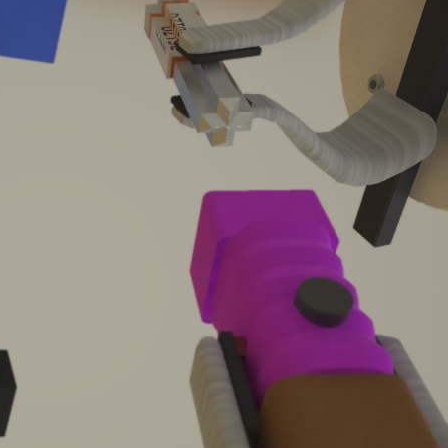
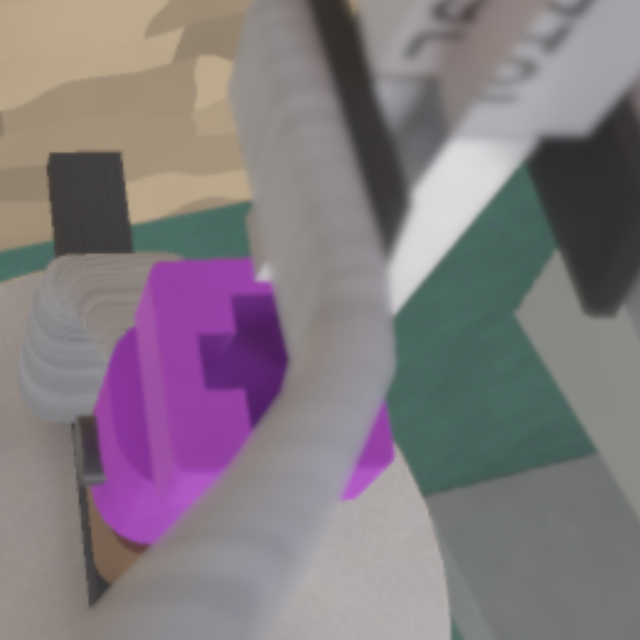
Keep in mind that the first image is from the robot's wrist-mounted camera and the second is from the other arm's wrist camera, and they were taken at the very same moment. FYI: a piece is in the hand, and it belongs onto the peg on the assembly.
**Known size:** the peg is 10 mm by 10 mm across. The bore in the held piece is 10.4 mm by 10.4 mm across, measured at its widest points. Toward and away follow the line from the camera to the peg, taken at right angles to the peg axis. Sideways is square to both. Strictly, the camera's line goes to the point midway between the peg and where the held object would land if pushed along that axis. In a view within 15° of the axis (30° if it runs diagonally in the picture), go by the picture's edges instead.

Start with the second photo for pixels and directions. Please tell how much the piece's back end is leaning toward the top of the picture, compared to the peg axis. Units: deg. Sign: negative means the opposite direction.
2
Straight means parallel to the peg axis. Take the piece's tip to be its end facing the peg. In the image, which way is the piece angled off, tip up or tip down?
Tip down
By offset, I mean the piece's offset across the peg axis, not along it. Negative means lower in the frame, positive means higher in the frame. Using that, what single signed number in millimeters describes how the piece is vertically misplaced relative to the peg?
+3 mm
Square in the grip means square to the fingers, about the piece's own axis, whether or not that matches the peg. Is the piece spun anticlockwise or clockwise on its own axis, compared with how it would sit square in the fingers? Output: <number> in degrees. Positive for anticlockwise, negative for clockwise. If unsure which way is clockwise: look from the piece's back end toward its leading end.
0
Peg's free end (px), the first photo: (228, 127)
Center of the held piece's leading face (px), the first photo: (249, 233)
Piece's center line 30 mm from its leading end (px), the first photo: (305, 387)
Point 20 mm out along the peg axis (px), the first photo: (258, 184)
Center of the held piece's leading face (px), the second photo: (268, 359)
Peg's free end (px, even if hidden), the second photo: (324, 261)
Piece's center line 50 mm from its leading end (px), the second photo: (182, 501)
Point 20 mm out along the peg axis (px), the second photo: (254, 365)
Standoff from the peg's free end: 29 mm
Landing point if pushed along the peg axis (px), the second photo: (371, 211)
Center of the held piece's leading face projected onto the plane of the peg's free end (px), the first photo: (208, 145)
